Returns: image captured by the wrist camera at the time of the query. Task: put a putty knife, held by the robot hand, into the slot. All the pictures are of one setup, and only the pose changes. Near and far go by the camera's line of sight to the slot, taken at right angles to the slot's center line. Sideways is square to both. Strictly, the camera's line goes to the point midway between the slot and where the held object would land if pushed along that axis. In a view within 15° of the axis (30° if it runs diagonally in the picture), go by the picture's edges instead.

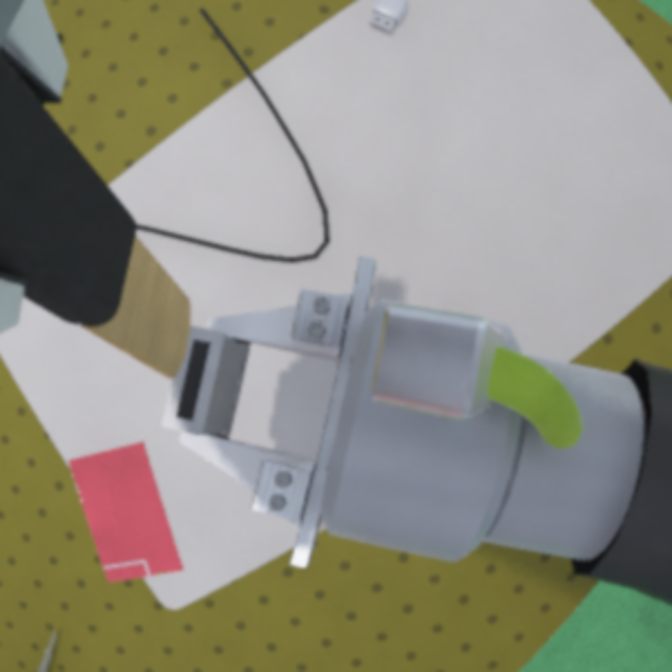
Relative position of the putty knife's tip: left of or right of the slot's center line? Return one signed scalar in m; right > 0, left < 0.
0.0035

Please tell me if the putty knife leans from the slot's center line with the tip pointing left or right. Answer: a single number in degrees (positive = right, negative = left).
-1

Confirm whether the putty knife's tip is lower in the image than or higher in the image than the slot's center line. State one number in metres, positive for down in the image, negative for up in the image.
-0.0088
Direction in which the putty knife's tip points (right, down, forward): [0.25, 0.23, 0.94]

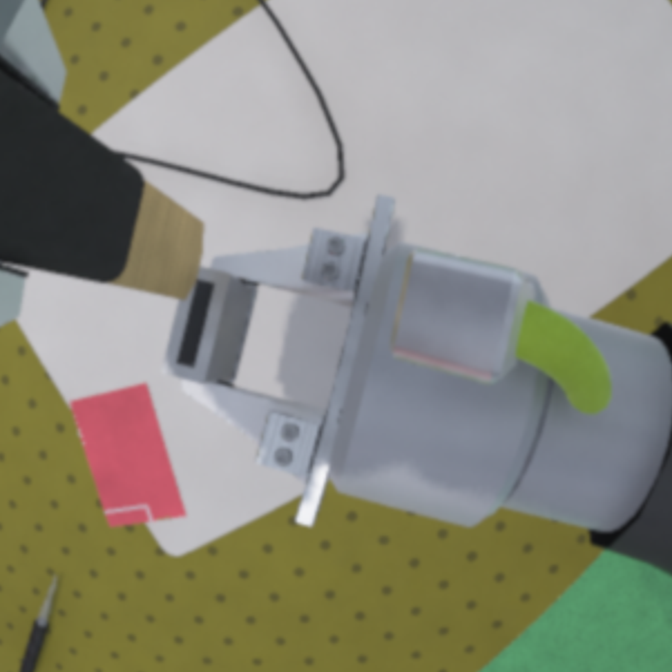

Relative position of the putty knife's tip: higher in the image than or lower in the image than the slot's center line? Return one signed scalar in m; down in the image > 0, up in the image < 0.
-0.0169

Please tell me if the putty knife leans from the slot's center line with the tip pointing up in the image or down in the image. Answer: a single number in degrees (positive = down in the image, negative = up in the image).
-2
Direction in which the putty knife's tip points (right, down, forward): [0.28, 0.00, 0.96]

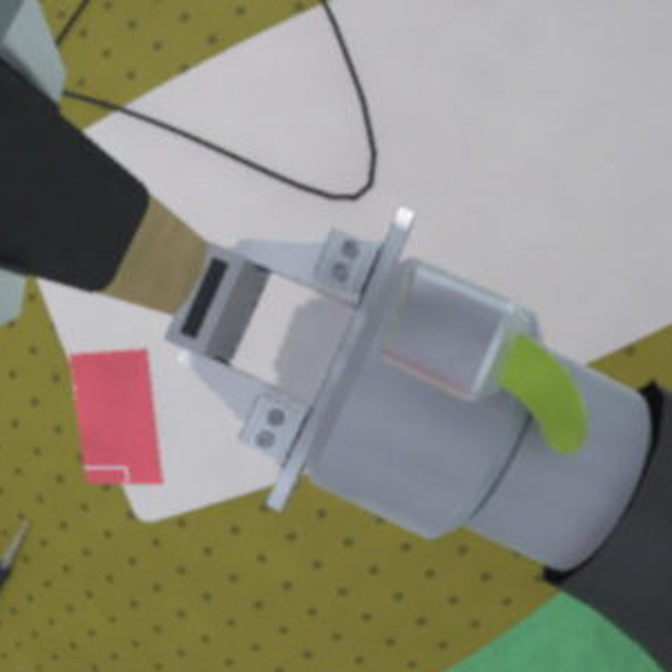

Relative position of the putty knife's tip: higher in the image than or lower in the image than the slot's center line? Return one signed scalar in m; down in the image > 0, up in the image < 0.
-0.0033

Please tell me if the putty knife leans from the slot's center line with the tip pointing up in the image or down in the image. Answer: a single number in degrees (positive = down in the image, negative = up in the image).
1
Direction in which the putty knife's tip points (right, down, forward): [0.27, 0.05, 0.96]

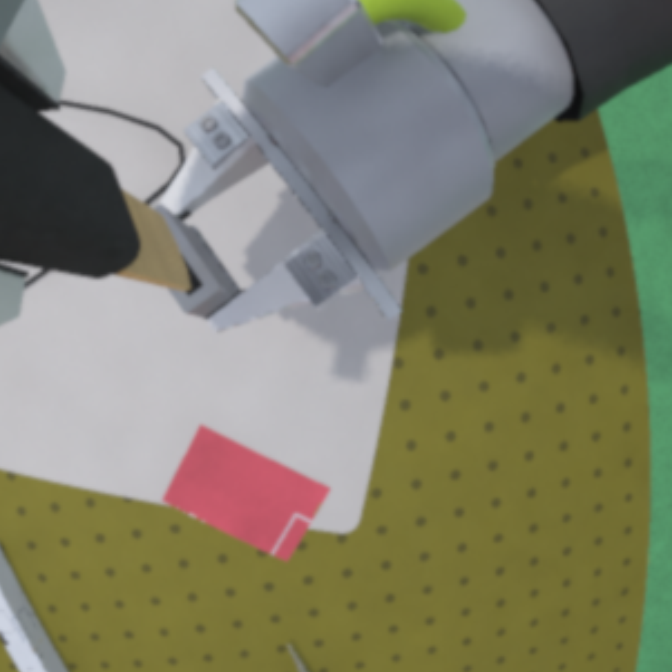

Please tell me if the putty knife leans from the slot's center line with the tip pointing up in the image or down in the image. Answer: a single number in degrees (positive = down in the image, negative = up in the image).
-1

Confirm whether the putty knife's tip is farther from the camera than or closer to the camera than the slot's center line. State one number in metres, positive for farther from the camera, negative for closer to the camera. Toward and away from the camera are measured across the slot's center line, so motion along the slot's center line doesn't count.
-0.0051
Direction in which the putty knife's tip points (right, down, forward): [0.23, -0.02, 0.97]

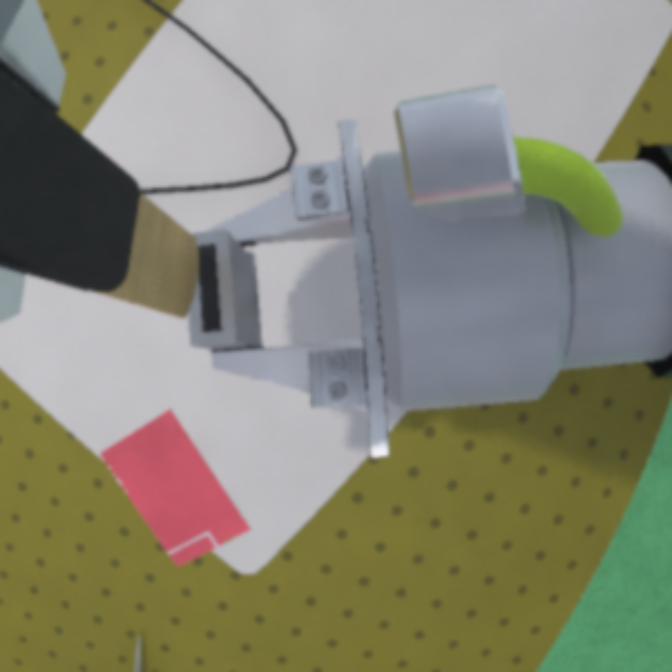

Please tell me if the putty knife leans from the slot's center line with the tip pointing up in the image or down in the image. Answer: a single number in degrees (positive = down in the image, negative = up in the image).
0

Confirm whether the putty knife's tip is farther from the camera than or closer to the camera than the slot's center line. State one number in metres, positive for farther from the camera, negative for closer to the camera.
0.0036
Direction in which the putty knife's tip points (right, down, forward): [0.27, 0.05, 0.96]

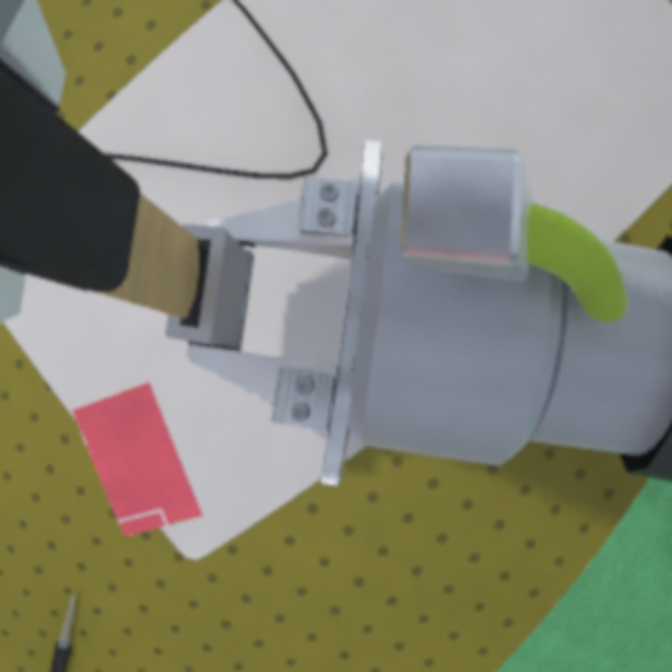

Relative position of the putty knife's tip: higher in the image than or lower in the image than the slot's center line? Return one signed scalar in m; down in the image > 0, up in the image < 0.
0.0000

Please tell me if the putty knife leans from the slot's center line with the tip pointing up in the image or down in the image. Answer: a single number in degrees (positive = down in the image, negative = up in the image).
0

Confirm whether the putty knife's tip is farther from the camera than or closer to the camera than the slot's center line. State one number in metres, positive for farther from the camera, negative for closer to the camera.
0.0000
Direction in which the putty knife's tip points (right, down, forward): [0.27, 0.05, 0.96]

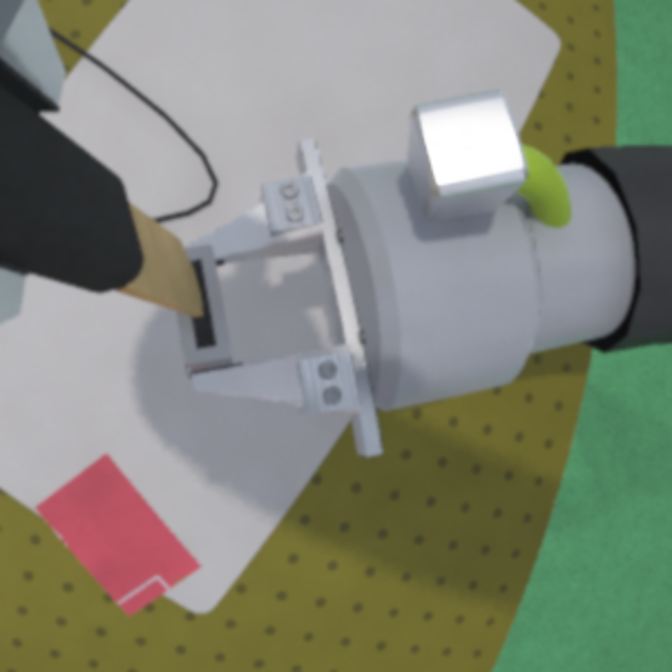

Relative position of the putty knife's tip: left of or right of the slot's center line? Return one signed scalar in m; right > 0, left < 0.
-0.0011

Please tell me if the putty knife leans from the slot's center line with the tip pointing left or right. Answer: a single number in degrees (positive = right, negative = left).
13

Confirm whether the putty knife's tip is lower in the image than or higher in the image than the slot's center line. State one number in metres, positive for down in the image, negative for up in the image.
-0.0063
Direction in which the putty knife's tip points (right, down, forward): [0.27, 0.05, 0.96]

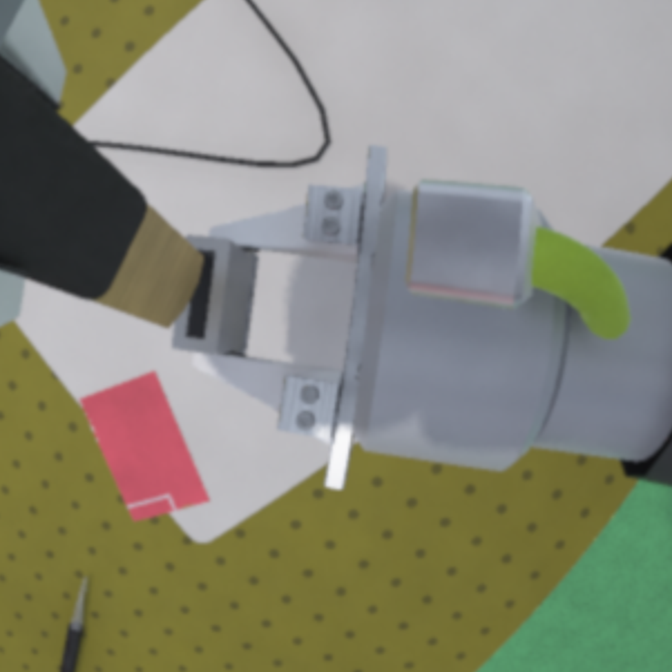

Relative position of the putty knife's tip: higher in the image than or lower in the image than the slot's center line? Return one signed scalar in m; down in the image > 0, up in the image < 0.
0.0011

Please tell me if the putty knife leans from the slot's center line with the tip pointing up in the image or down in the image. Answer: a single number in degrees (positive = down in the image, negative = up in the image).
6

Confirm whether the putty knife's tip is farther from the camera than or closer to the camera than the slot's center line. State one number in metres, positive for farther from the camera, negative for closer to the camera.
0.0026
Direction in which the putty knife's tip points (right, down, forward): [0.26, 0.09, 0.96]
